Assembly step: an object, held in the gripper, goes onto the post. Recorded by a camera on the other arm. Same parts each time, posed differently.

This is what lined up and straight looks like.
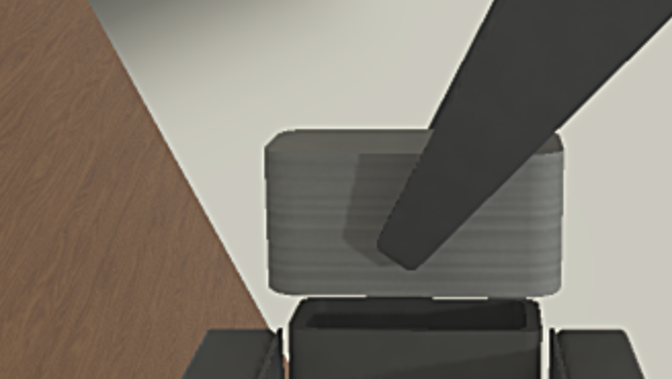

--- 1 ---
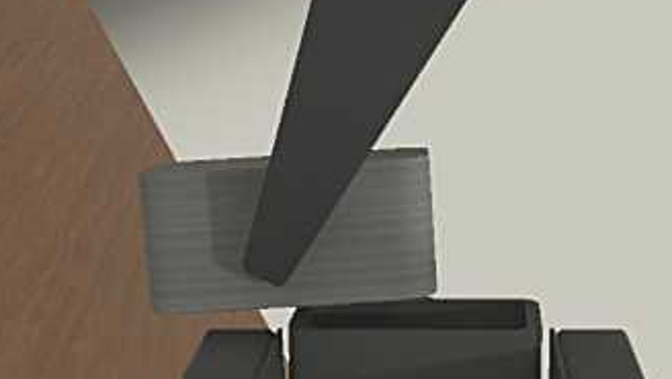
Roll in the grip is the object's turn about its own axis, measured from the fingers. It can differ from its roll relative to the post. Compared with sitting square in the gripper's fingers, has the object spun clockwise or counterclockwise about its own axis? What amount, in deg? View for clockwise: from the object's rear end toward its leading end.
counterclockwise, 3.7°
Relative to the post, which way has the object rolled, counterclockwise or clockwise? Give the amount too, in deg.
counterclockwise, 3.6°
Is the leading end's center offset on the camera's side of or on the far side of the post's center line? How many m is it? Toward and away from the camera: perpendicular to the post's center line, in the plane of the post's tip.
far side, 0.0047 m
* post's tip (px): (417, 313)
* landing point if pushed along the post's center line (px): (298, 307)
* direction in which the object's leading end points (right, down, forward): [0.06, 0.99, 0.16]

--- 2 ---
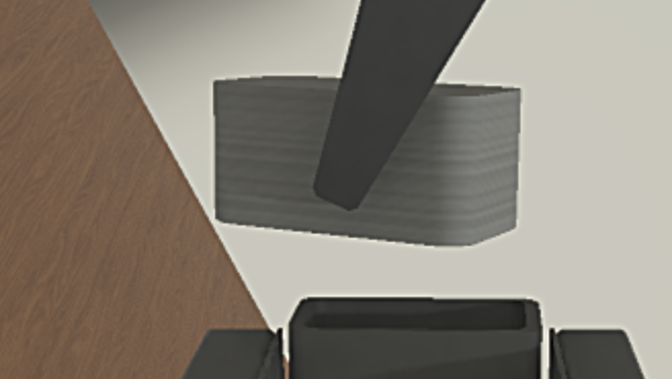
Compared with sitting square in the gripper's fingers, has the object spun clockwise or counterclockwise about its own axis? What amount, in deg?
clockwise, 21.7°
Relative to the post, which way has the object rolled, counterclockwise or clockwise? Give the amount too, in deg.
clockwise, 22.9°
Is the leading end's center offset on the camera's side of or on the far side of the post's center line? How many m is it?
far side, 0.0013 m
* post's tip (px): (417, 313)
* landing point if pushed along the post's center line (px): (366, 311)
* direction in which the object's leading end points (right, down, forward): [-0.02, 0.98, 0.20]
